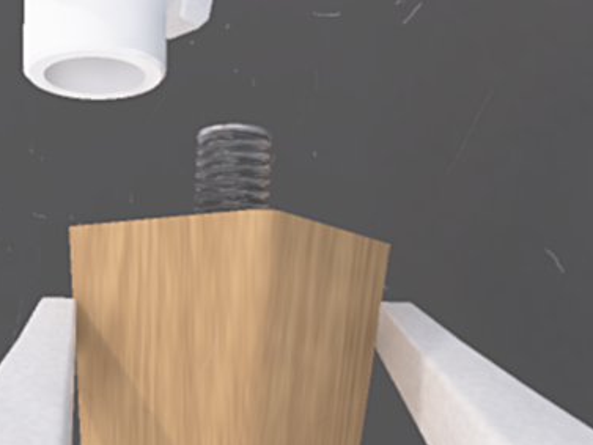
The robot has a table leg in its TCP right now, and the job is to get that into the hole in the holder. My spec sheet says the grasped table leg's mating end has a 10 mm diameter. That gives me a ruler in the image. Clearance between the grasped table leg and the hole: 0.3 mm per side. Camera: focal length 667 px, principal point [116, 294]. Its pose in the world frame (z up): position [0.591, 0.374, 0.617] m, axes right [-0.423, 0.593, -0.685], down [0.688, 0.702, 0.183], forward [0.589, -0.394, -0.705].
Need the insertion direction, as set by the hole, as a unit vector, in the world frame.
[-0.67, -0.71, -0.22]
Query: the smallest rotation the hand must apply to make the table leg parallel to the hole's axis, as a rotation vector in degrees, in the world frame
[-2, 1, 2]
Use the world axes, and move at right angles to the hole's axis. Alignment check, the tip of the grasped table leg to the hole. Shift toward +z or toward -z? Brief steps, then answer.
Move to the right ≈ -16.1 mm, along [-0.46, 0.63, -0.62]
Move away from the viewer ≈ -20.7 mm, along [0.58, -0.32, -0.75]
z: -16.1 × -0.62 + -20.7 × -0.75 = 25.5 mm
=> +z
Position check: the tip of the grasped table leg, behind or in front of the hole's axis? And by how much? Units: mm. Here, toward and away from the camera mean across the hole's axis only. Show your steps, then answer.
Tip at [234, 134], hole at [94, 76]
Gap along the axis ≈ 0.3 mm
Pushed straight in, it lands at [234, 131]
Its miss has a component of 55.9 px away from the viewer
Scale that way ≈ 2.7 px/mm
Offset = 55.9 / 2.7 = 20.7 mm
=> behind, 20.7 mm
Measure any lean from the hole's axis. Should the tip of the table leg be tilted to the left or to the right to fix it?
The tip should be tilted to the left.
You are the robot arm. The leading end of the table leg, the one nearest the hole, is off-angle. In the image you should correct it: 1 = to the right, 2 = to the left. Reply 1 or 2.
2
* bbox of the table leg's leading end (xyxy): [197, 123, 271, 143]
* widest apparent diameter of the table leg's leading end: 73 px
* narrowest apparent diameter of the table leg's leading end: 21 px
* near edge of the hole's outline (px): [88, 56]
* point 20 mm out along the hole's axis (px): [92, 270]
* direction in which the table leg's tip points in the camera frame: [0.05, -1.00, 0.04]
